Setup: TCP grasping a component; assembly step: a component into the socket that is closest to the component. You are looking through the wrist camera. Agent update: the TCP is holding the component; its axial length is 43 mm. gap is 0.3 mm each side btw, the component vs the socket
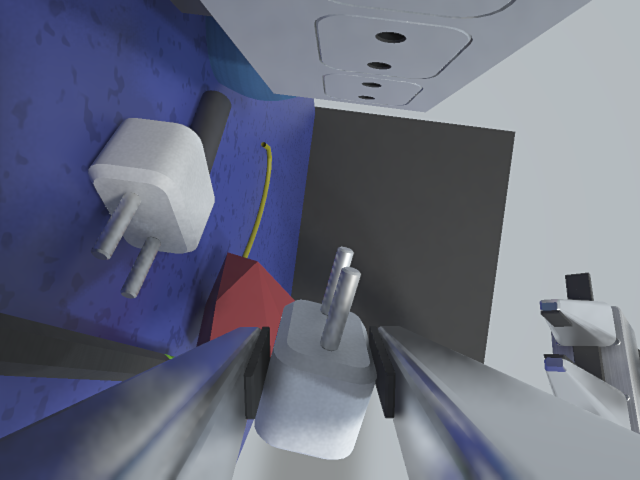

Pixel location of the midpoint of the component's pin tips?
(348, 258)

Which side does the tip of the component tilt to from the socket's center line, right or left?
right

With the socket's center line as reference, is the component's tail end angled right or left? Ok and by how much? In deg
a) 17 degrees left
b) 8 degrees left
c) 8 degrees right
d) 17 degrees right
b

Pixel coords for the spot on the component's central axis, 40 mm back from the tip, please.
(306, 400)

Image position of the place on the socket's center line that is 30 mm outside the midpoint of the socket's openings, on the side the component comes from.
(363, 195)

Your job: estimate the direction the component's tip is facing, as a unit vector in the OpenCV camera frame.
[0.26, -0.94, -0.21]

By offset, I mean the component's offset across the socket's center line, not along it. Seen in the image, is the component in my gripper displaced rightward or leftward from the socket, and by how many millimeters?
Leftward, 1 mm

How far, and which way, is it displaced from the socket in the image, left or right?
1 mm left

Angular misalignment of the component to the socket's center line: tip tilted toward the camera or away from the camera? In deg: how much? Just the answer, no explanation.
toward, 1 degree

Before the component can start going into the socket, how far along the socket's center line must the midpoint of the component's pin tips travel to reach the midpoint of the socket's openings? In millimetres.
46 mm

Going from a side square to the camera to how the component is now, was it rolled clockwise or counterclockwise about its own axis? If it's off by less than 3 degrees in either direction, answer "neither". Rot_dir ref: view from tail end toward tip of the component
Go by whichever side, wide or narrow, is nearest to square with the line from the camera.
clockwise

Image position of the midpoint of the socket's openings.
(384, 53)

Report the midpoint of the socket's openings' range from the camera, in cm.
9.0 cm

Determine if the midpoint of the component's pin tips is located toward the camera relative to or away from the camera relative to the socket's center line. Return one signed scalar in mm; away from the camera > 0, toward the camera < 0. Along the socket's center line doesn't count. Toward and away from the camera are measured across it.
3

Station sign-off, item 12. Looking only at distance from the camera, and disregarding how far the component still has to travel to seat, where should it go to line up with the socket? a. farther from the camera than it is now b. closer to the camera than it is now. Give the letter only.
b

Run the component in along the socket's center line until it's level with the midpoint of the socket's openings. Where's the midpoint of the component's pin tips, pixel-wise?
(377, 57)
